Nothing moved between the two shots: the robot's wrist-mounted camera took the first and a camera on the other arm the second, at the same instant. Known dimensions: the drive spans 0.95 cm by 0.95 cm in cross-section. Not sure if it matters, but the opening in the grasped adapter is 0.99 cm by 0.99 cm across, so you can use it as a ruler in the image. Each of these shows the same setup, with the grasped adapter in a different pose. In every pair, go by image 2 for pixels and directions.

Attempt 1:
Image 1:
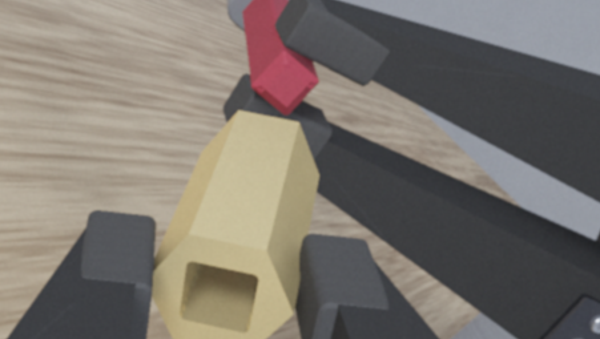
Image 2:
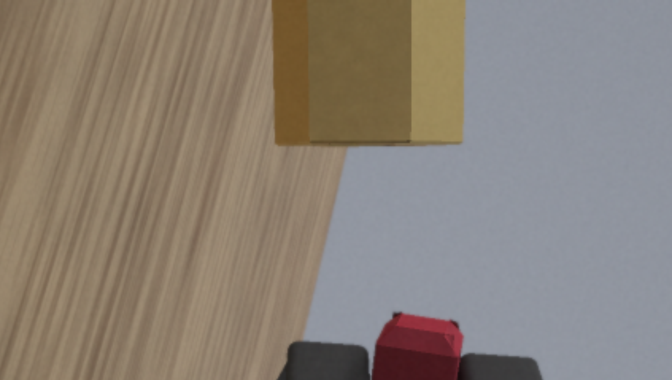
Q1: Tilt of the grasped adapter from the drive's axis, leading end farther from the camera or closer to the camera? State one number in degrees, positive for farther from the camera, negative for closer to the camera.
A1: -8
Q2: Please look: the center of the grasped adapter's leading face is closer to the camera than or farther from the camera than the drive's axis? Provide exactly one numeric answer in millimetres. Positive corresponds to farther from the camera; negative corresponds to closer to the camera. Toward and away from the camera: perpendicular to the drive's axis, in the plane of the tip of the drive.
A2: 0.8
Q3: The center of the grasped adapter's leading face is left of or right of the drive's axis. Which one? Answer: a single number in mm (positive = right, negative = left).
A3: -8.7
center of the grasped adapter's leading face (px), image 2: (368, 145)
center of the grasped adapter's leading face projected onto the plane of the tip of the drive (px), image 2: (348, 311)

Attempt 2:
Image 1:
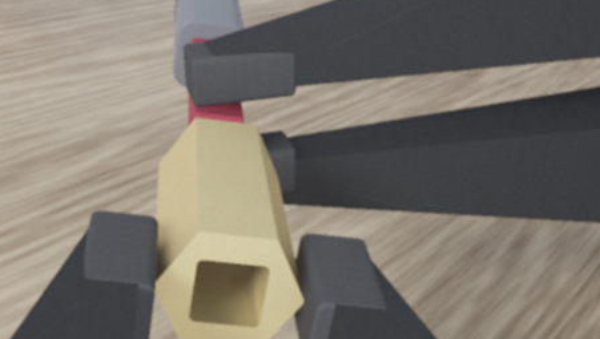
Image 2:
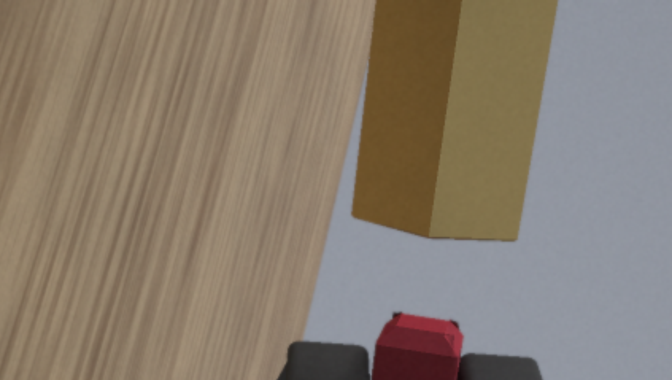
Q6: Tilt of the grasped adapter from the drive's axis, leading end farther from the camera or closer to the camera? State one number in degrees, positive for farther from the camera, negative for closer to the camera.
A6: 0
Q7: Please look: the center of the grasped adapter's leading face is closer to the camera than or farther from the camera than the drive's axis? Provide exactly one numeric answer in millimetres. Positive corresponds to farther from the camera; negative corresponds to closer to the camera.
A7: 0.0
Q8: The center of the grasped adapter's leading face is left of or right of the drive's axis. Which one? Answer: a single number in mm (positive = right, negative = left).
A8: 0.0
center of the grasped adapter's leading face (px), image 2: (437, 221)
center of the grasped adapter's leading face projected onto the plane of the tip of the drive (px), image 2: (423, 323)

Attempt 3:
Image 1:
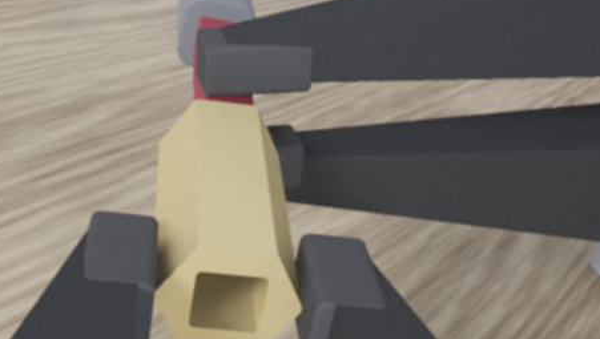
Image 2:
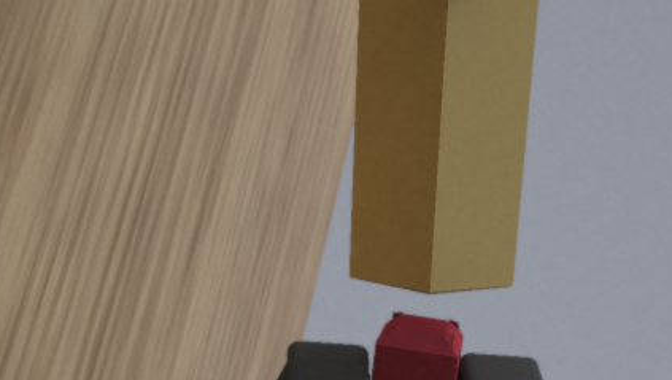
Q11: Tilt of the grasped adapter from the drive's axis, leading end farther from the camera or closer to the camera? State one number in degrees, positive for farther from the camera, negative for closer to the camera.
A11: 1
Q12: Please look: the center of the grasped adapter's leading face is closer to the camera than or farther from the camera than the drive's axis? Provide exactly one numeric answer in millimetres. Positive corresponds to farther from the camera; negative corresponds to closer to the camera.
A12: 1.3
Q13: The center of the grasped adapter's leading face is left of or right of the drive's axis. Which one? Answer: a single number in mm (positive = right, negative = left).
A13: 0.1
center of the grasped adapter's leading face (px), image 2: (431, 271)
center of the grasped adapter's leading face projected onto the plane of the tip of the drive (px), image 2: (424, 320)

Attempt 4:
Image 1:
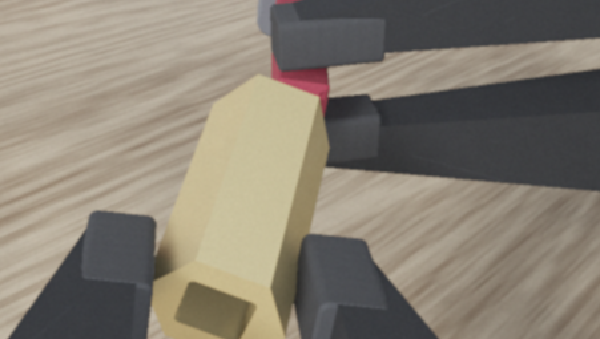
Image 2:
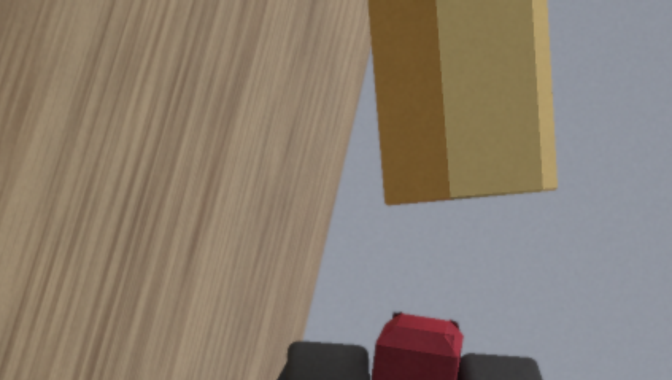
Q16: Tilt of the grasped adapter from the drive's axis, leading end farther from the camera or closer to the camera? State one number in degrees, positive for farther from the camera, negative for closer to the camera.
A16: -9
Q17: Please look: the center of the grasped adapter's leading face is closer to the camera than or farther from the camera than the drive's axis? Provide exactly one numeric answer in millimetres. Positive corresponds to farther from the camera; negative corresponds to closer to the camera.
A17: 5.6
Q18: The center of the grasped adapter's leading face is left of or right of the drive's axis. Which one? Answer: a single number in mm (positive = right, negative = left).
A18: 3.5
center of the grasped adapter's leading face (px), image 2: (472, 198)
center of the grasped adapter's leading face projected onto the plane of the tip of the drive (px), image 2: (454, 314)

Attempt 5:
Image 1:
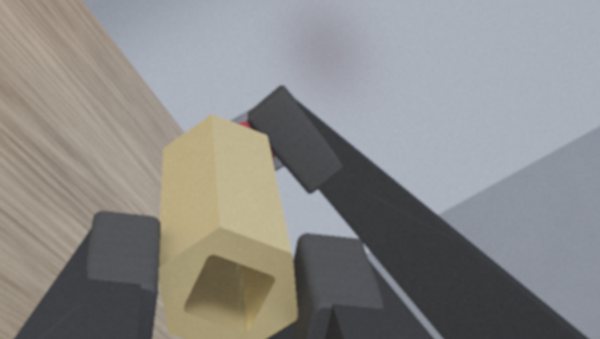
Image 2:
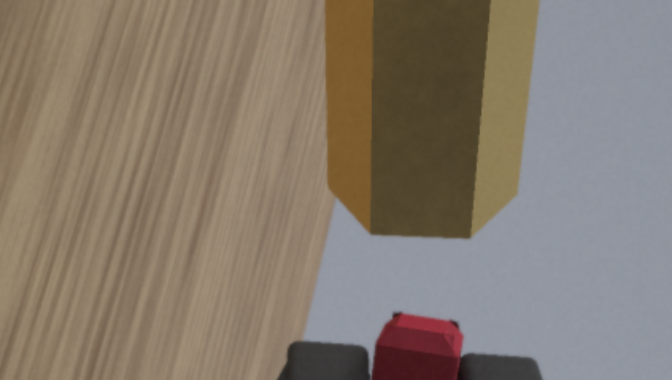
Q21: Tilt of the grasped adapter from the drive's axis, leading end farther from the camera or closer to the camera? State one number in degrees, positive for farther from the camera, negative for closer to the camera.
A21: 22
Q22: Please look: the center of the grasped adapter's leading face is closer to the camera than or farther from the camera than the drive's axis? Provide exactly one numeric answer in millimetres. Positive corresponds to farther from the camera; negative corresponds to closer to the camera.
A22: -0.8
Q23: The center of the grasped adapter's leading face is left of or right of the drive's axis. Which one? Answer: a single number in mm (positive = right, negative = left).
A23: -2.1
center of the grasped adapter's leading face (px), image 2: (422, 193)
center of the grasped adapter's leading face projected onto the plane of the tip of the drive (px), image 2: (404, 322)
